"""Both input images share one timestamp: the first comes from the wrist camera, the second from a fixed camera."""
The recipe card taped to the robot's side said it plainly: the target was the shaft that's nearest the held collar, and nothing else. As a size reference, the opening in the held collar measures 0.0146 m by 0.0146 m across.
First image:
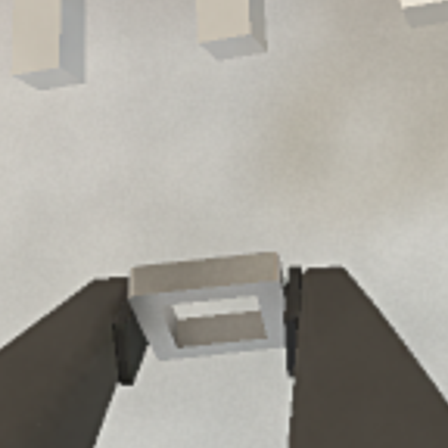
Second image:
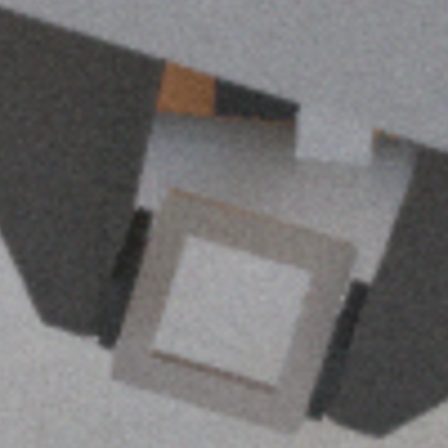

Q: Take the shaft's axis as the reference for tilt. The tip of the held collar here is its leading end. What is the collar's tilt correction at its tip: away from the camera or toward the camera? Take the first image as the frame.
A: The tip needs 22° toward the camera.
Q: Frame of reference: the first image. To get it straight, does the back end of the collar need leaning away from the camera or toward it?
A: Away from the camera
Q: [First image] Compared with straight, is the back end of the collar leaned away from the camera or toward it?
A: Toward the camera
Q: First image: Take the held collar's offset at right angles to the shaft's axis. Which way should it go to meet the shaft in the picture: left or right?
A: Right
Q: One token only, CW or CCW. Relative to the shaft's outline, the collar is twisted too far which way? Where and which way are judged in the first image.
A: CW
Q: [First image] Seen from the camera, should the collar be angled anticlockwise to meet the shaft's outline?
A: Yes
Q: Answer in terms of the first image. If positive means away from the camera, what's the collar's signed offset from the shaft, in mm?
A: +5.4 mm
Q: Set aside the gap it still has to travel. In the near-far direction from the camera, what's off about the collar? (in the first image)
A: It's too far from the camera.
